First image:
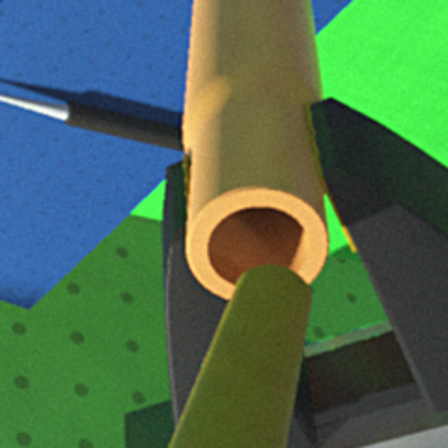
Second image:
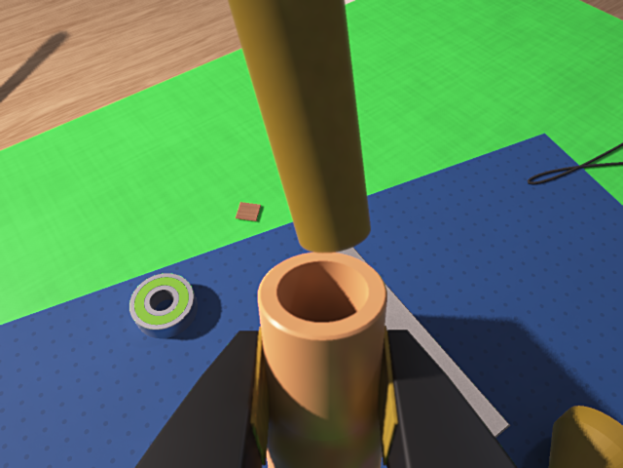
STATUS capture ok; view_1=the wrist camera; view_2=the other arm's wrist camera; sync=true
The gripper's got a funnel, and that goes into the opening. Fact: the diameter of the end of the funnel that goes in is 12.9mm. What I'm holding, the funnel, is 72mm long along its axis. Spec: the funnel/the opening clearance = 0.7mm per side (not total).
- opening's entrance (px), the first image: [257, 249]
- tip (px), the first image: [272, 296]
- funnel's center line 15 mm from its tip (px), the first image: [251, 370]
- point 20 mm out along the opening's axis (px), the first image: [259, 341]
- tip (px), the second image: [334, 233]
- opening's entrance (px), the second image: [322, 289]
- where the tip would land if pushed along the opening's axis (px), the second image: [334, 291]
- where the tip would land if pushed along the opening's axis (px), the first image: [270, 247]
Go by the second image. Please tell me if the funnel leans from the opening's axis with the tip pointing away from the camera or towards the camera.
towards
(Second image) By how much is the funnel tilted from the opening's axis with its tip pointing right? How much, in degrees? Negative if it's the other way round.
10
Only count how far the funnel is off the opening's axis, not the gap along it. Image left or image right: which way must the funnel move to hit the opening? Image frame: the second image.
Image left
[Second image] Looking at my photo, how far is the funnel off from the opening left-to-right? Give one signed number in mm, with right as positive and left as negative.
+1.8 mm
